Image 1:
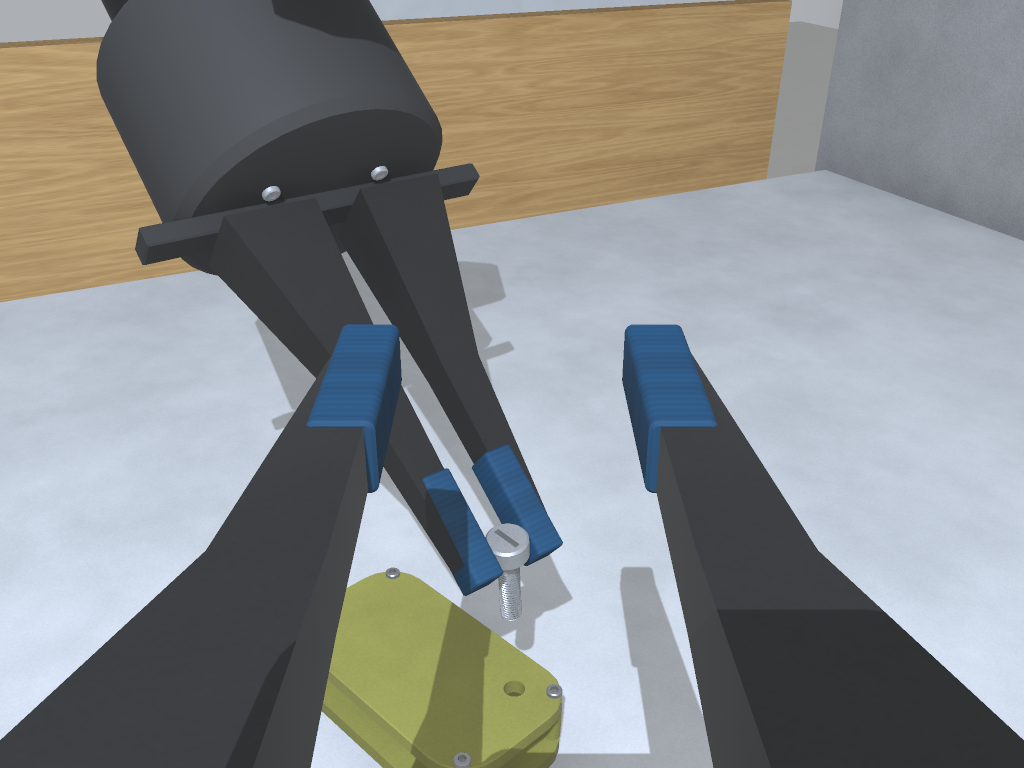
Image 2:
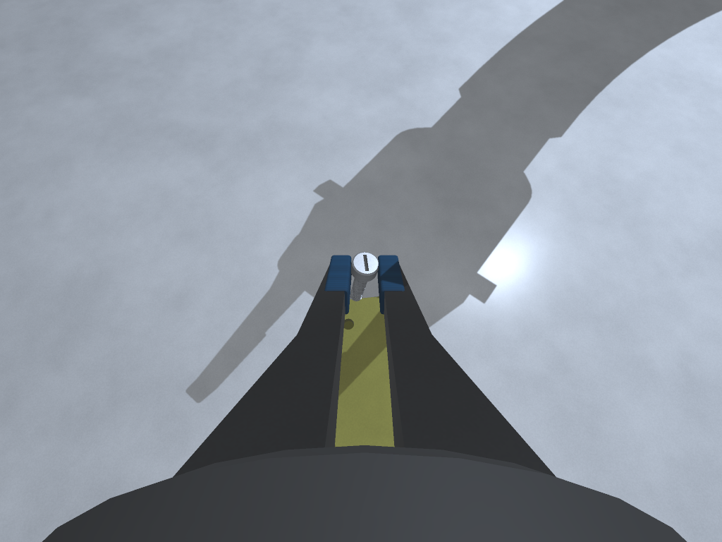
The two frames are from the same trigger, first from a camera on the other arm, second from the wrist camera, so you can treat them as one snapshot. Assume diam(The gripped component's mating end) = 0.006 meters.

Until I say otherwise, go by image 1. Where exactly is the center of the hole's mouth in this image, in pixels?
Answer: (514, 688)
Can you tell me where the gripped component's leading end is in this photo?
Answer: (511, 613)
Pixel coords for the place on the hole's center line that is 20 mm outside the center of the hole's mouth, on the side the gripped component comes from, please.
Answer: (516, 636)
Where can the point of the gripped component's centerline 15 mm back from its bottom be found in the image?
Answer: (509, 576)
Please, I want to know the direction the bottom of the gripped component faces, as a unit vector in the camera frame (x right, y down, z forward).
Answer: [0.04, 0.78, 0.62]
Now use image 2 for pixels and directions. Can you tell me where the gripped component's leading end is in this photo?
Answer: (356, 295)
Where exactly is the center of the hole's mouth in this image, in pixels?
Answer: (348, 324)
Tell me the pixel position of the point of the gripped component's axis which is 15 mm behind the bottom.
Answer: (360, 280)
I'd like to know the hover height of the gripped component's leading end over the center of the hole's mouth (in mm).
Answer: 33.8 mm
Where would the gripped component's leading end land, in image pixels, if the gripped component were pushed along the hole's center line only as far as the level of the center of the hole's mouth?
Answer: (357, 318)
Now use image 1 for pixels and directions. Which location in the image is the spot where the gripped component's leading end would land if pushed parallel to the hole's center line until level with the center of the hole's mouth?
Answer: (508, 703)
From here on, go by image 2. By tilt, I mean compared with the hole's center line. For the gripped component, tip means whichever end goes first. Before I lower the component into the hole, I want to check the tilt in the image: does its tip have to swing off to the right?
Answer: Yes
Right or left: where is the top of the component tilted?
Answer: right
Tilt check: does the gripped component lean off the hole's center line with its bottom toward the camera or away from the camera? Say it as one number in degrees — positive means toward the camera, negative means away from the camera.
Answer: 5
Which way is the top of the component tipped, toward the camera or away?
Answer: away
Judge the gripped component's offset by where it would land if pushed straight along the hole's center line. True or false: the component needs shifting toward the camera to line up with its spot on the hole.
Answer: True
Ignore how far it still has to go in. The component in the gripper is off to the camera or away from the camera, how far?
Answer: Away from the camera, 3.0 mm.
